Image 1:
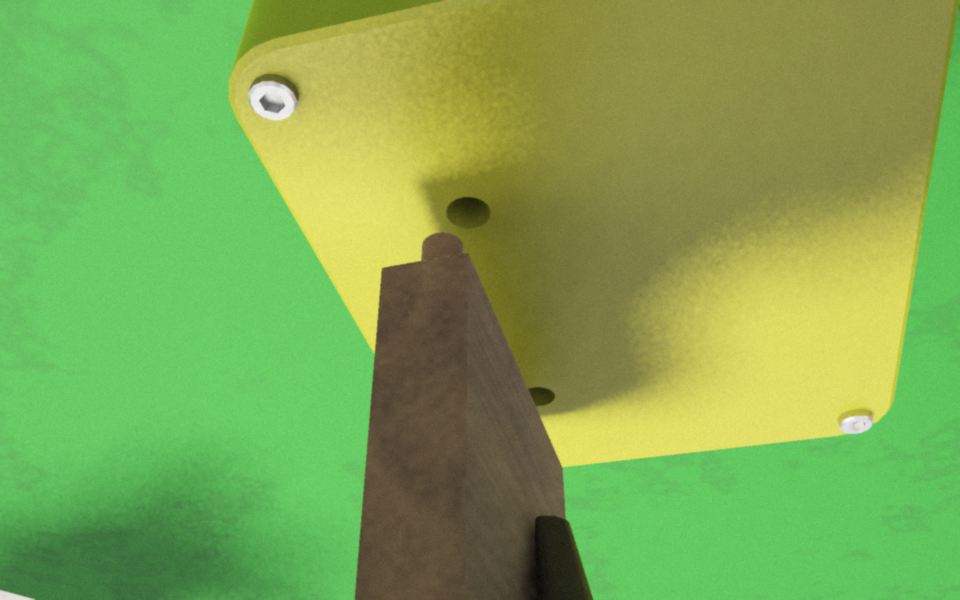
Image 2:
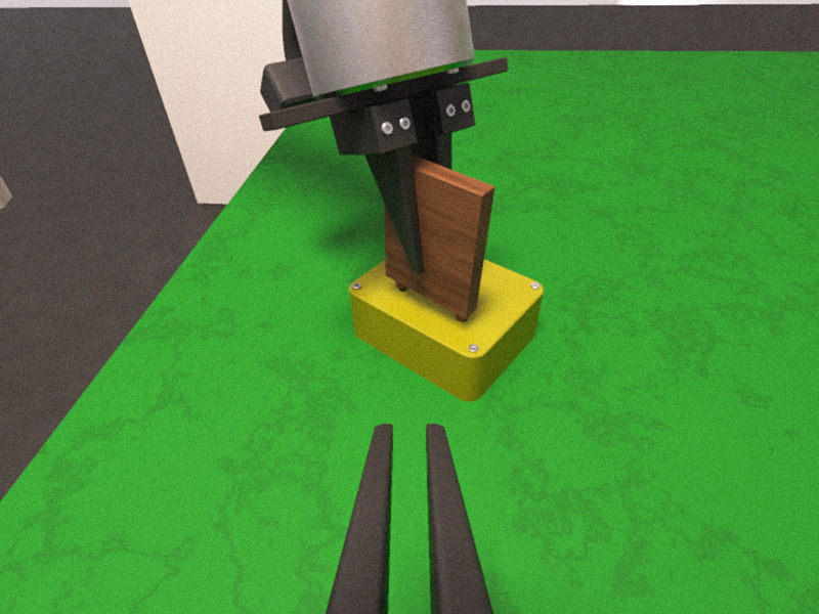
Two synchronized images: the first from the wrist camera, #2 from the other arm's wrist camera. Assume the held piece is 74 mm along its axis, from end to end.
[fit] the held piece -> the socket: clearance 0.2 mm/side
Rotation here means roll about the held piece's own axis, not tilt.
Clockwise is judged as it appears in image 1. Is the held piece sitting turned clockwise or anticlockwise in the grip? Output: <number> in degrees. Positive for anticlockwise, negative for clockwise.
15
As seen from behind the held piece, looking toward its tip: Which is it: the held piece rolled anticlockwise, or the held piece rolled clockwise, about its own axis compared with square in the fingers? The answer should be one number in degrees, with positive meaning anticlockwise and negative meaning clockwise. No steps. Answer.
15
